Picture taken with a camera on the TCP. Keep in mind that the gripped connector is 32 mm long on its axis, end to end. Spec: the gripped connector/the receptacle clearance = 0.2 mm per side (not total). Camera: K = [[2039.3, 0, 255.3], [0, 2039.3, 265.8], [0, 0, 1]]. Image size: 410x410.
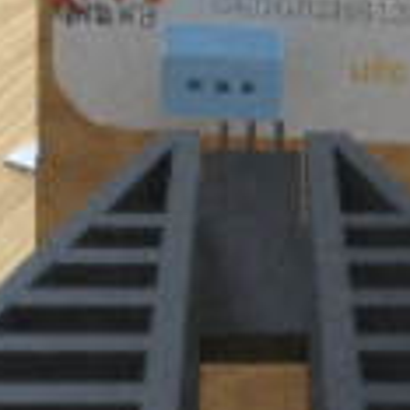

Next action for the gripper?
Tilt the gripped connector's back end 8° nearer to the camera, pivoting on its tip. Turn it 4° clockwise, as seen from its back end. Move the gripped connector 2.9 mm to the left. Then slide it straight in.
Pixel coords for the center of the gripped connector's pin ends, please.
(251, 124)
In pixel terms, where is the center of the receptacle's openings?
(221, 87)
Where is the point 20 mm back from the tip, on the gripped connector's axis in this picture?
(253, 256)
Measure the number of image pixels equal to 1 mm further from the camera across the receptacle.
9.6
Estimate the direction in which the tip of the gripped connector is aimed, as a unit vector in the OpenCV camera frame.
[-0.01, -0.61, 0.79]
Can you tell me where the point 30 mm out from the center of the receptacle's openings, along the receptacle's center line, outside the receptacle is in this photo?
(216, 237)
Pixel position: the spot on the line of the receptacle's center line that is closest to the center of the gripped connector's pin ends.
(220, 124)
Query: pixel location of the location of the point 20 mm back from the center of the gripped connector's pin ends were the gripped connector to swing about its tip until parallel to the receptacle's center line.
(251, 226)
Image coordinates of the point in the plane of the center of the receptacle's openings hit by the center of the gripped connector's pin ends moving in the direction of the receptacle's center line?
(251, 88)
